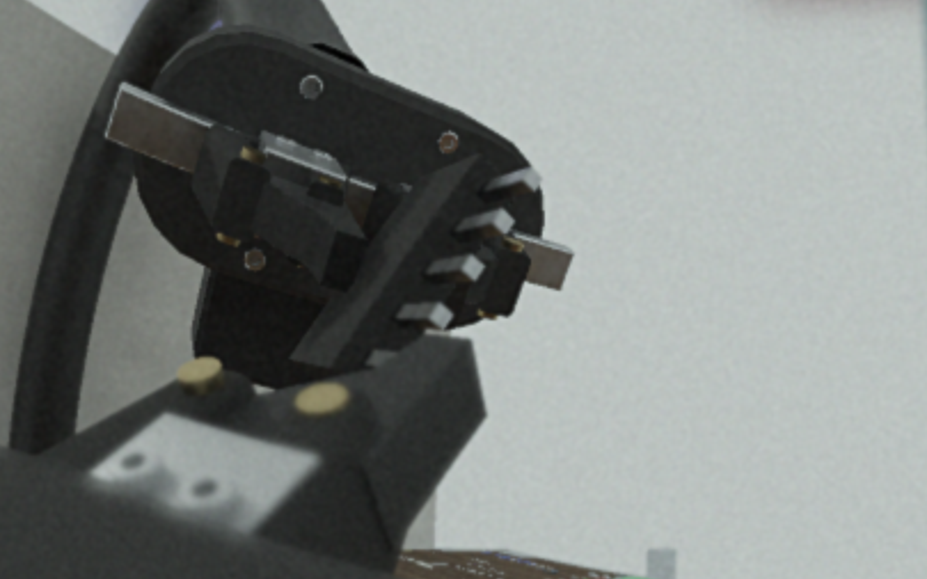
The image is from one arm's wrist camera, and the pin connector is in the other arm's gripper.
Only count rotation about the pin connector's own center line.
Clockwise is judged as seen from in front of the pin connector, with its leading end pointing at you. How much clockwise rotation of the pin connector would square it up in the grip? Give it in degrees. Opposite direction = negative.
-25
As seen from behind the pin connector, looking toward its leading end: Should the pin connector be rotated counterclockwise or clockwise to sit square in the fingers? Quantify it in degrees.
Clockwise, 25 degrees
